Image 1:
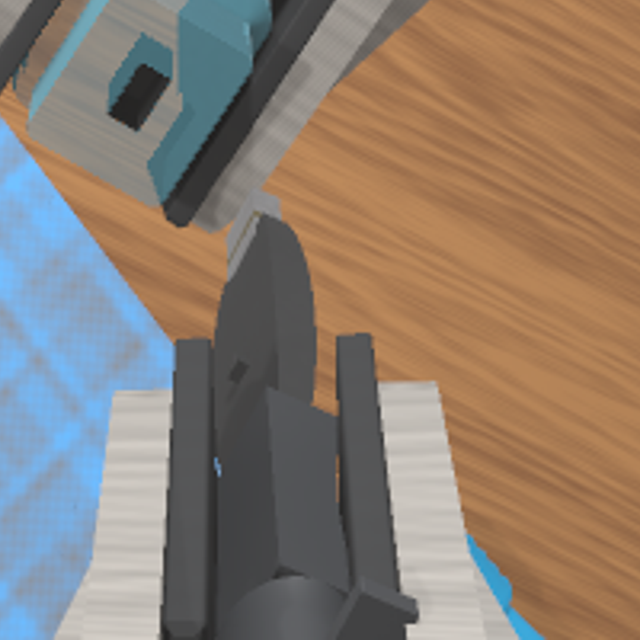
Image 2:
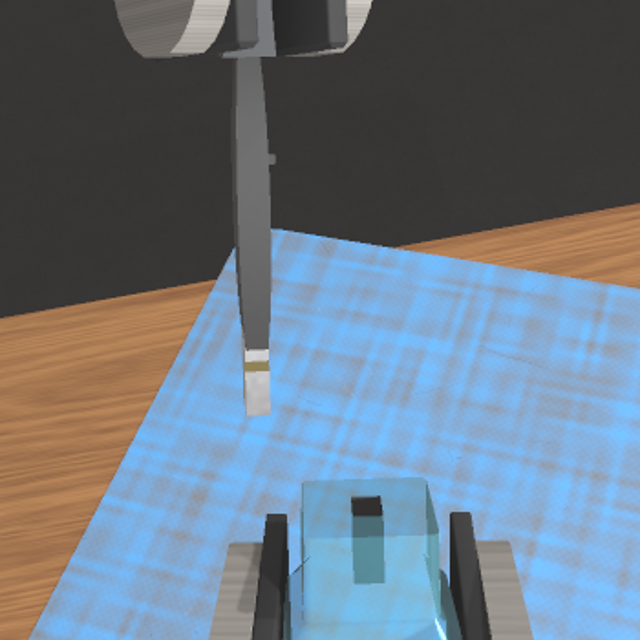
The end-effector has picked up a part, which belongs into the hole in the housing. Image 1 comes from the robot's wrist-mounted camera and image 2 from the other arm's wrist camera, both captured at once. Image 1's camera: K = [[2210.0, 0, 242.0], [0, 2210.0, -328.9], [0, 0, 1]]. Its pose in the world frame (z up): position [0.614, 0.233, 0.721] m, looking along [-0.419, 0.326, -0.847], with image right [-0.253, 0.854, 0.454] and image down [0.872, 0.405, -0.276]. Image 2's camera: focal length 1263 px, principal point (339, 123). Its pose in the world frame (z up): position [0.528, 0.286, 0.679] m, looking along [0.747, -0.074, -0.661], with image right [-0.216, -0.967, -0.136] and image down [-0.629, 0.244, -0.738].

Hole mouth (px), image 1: (139, 97)
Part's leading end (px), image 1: (252, 216)
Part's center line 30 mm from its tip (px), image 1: (273, 502)
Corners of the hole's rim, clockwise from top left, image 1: (141, 62), (172, 80), (137, 132), (106, 114)
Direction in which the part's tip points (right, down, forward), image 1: [-0.03, -0.20, 0.98]
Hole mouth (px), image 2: (366, 506)
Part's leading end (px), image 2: (256, 409)
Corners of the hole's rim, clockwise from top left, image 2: (351, 496), (380, 495), (383, 515), (352, 516)
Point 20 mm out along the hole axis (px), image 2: (360, 245)
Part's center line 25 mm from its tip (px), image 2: (247, 78)
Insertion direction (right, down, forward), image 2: [0.02, 1.00, 0.07]
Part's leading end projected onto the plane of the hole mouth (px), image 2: (259, 509)
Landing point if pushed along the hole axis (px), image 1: (248, 161)
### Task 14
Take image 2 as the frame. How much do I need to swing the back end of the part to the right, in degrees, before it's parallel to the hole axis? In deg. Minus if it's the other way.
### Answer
0
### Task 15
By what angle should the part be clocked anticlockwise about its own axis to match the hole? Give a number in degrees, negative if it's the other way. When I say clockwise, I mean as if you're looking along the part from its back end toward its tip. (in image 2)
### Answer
-6
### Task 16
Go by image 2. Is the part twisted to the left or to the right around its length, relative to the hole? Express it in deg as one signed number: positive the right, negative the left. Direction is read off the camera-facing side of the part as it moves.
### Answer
6
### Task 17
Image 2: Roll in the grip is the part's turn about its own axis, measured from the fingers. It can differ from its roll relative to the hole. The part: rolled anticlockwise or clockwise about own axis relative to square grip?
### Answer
Clockwise
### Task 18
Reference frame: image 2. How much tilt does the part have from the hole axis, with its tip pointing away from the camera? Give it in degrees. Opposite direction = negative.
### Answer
0
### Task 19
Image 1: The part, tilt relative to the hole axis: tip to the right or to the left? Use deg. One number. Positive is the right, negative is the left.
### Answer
0
